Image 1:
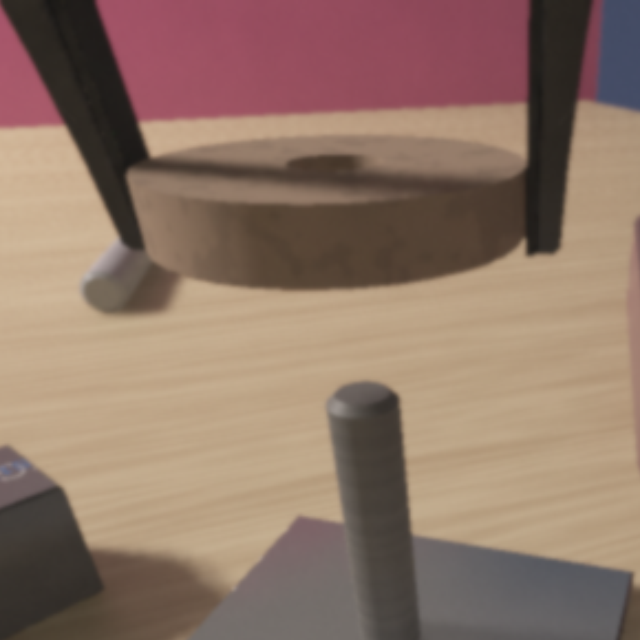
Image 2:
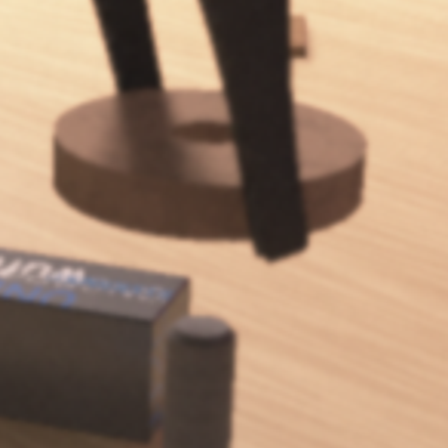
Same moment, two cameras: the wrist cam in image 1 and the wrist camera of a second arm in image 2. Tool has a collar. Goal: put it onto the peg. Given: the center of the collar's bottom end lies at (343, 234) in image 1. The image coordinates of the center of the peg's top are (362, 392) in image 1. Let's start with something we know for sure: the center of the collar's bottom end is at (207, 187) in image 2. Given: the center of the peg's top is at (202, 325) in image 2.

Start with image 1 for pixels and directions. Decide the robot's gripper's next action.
It's lined up and straight, so slide it straight on.
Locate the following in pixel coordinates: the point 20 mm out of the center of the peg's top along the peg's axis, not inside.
(341, 222)
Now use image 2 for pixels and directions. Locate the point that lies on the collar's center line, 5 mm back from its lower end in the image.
(209, 149)
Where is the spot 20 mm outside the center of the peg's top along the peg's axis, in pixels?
(209, 177)
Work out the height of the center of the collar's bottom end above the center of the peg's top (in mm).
18.8 mm
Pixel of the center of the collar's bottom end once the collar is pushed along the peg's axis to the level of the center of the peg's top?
(201, 325)
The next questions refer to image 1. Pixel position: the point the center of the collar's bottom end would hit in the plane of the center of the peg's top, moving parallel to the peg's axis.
(362, 393)
